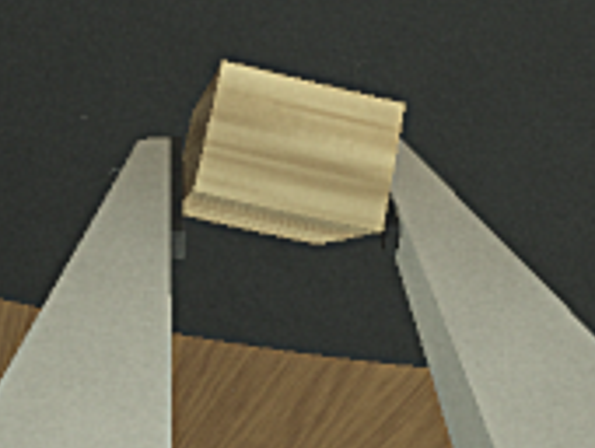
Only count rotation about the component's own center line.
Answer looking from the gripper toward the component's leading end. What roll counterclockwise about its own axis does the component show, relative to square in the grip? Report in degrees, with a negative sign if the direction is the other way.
-13

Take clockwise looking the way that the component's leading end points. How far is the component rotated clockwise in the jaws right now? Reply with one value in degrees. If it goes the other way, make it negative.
+13

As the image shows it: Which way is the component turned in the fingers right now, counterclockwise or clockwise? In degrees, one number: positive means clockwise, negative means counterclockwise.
+13
